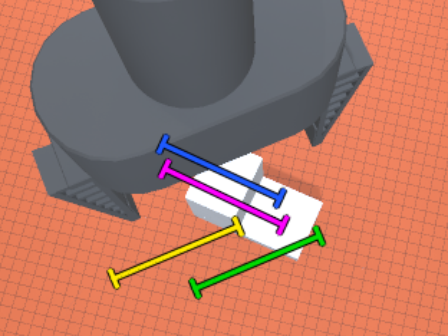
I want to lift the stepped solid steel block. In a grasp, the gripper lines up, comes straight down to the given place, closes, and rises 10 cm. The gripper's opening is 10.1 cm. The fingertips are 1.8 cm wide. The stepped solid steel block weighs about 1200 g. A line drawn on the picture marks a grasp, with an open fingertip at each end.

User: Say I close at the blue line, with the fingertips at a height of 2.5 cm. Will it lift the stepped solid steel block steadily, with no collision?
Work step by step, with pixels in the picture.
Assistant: Open fingertips: (162, 144) and (279, 198)
Way in: clear.
The fingers overlap it by 3.8 cm from their tips.
Width at the pads: 3.9 cm
Once gripped, the pads press on it head-on.
Weight: about 1200 g
Center of mass: (237, 194), 1.5 cm horizontally from the middle of where it's gripped
The pads can hold that.
Answer: Yes
